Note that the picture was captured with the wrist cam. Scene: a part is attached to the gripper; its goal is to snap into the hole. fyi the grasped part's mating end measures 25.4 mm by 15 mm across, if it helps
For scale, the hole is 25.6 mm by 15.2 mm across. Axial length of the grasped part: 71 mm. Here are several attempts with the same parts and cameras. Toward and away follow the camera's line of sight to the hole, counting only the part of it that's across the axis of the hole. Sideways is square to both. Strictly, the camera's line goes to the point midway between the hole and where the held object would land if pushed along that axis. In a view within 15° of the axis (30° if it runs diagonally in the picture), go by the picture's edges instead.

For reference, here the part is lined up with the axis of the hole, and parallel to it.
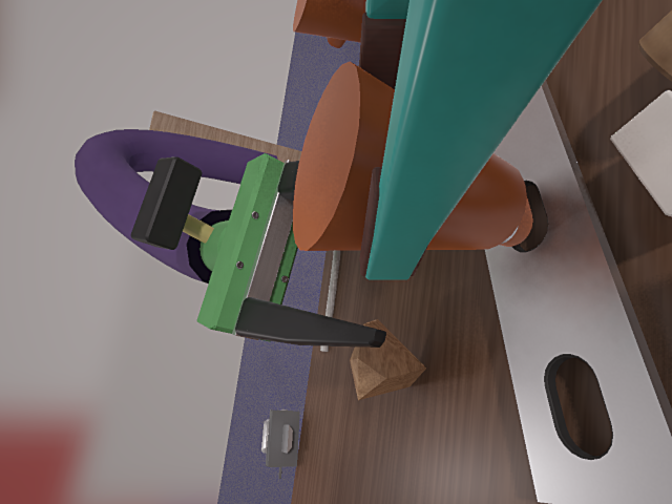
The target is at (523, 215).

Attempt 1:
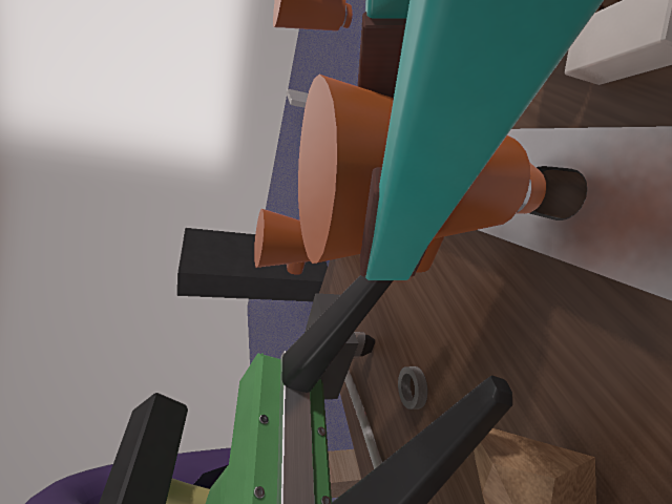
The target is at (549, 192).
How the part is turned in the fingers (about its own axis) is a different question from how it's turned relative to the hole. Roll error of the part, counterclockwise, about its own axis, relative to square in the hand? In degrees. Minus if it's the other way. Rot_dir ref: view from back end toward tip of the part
22
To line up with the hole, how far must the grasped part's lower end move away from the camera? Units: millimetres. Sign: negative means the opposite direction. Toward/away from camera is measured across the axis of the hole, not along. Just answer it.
-4.3
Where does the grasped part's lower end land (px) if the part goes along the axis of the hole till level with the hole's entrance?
(540, 185)
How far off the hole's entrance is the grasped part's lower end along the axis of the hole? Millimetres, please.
8.9 mm

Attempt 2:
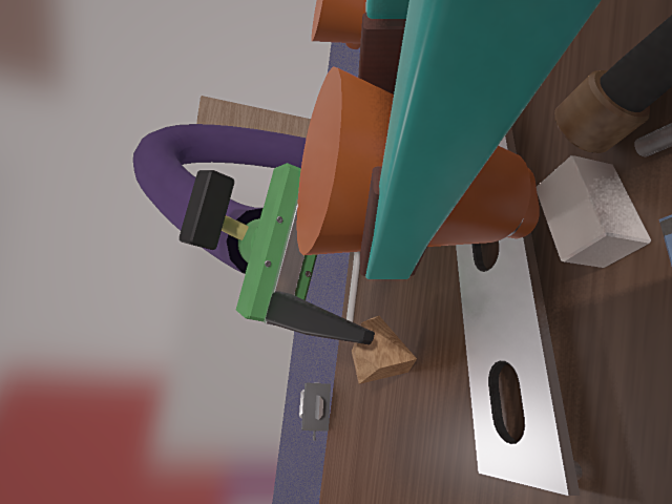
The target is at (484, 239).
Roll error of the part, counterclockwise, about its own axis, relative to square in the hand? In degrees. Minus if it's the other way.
-9
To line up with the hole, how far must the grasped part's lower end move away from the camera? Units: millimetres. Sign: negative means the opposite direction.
25.7
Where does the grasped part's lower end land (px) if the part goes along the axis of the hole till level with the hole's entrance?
(538, 205)
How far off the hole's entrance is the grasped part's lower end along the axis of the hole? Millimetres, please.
7.1 mm

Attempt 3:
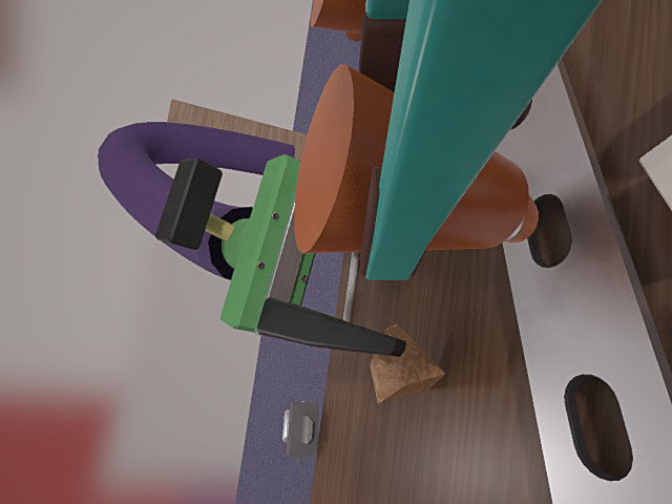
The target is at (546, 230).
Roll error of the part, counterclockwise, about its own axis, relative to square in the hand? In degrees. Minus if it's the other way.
10
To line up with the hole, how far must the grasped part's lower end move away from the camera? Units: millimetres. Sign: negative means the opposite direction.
-2.5
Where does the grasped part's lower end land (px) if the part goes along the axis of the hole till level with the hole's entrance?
(544, 217)
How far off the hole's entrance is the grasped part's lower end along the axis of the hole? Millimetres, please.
13.0 mm

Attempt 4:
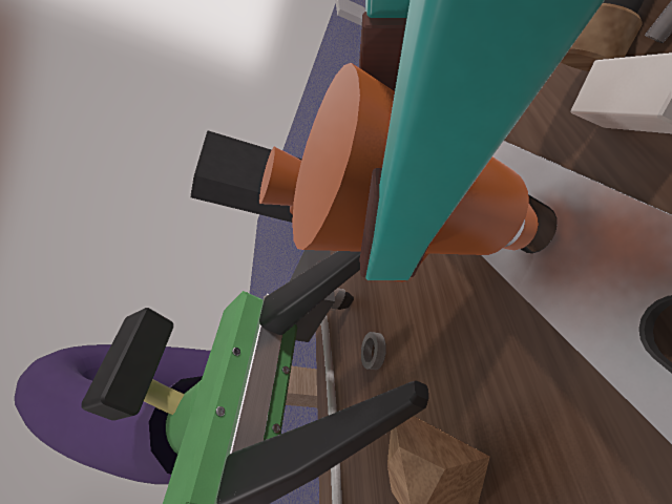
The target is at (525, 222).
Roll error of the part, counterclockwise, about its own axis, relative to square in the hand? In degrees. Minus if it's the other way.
16
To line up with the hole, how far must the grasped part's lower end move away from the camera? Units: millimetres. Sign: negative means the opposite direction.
0.0
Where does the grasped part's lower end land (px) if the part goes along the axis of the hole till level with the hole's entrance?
(525, 222)
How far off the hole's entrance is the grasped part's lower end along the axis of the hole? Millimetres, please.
5.1 mm

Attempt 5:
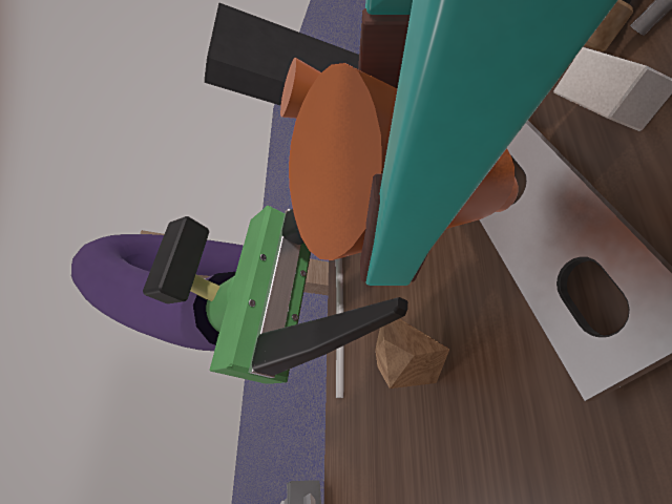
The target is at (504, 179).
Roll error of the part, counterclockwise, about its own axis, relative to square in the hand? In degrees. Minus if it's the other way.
0
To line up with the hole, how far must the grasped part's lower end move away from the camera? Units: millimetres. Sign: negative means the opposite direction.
16.2
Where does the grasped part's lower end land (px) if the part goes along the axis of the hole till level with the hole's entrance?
(531, 190)
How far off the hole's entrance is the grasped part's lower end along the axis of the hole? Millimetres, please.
17.7 mm

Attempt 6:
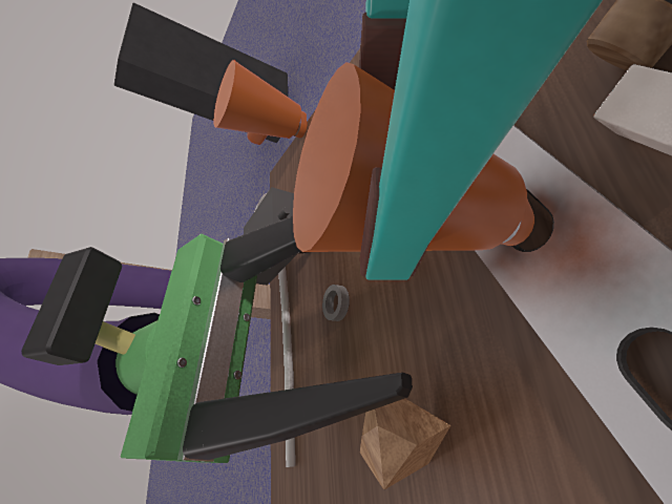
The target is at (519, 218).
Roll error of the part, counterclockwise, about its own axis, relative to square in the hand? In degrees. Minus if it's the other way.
7
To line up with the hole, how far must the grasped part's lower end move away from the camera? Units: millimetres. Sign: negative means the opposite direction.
-1.8
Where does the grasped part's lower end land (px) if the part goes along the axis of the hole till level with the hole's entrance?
(516, 214)
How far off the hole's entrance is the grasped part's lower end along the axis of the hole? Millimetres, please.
2.5 mm

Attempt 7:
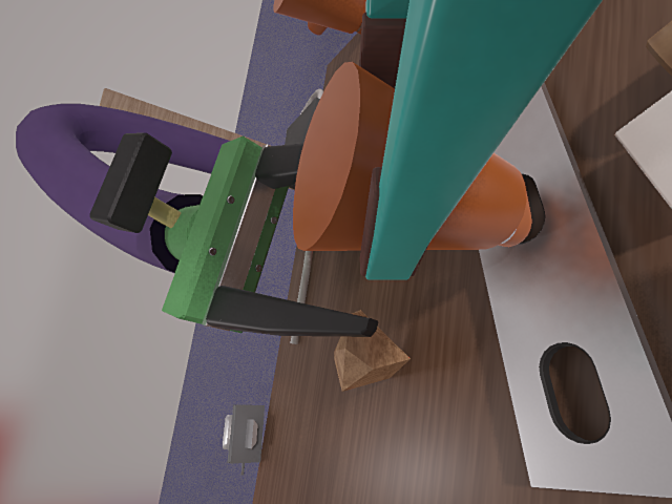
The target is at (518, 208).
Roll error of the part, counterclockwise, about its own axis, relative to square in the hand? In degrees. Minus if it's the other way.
-5
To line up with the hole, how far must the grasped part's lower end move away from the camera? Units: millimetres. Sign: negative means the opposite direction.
2.7
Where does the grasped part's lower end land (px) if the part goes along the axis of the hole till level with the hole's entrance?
(521, 216)
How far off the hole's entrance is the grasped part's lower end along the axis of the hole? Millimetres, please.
5.4 mm
